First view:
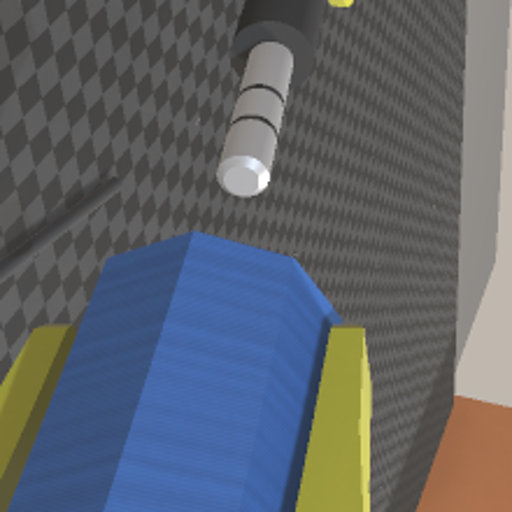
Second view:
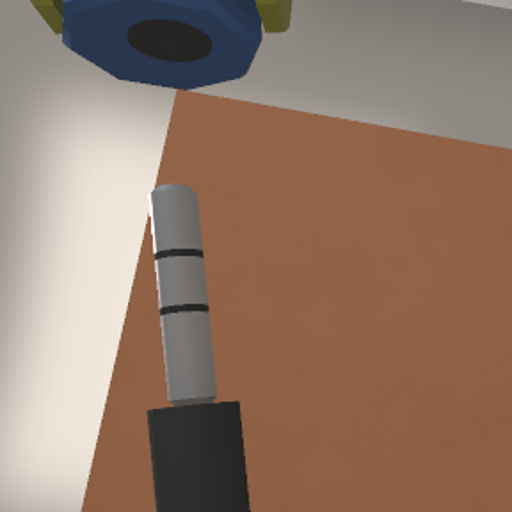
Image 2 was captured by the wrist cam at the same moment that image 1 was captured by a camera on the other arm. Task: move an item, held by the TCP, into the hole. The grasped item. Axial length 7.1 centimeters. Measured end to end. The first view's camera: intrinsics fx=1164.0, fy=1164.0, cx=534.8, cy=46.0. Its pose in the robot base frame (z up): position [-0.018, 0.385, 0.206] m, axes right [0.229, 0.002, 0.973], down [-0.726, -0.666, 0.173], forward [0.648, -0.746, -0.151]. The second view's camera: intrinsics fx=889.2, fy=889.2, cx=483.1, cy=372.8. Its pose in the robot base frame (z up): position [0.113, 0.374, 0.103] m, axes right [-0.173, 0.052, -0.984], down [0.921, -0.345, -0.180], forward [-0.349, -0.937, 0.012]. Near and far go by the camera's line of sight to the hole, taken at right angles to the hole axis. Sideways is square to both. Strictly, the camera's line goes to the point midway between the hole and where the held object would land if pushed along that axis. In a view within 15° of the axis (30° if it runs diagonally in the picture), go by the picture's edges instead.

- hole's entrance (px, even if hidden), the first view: (201, 301)
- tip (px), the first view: (241, 180)
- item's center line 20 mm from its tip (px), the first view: (263, 94)
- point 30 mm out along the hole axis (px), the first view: (254, 120)
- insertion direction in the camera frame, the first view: [0.00, 0.60, -0.80]
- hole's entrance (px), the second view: (170, 41)
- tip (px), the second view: (172, 188)
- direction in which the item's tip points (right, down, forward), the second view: [-0.11, -0.99, 0.03]
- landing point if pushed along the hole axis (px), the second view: (173, 47)
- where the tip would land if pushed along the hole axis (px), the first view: (203, 311)
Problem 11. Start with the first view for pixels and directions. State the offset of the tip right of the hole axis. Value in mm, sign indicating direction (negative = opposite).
+1
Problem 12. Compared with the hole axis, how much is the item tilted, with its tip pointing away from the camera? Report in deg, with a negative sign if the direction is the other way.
-8
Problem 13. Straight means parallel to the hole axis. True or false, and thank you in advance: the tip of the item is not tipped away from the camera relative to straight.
True
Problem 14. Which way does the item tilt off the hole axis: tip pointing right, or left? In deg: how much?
1° right
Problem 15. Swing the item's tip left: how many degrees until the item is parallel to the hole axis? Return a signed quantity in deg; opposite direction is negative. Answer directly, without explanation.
+1
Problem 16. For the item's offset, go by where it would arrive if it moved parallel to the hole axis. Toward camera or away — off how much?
2 mm away from the camera.
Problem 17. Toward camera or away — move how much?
2 mm toward the camera.
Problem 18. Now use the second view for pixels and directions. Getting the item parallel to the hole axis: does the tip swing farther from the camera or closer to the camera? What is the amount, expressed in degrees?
5° farther
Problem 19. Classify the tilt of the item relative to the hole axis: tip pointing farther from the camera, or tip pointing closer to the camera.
closer
